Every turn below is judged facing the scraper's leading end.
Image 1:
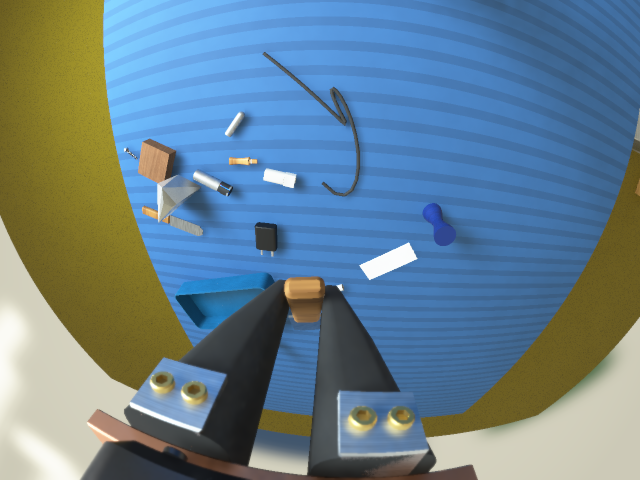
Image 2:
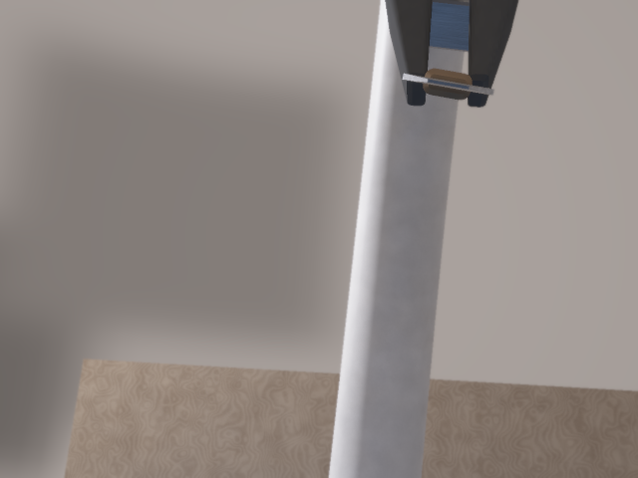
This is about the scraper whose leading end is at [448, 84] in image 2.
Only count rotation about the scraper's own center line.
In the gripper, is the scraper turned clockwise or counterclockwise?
clockwise
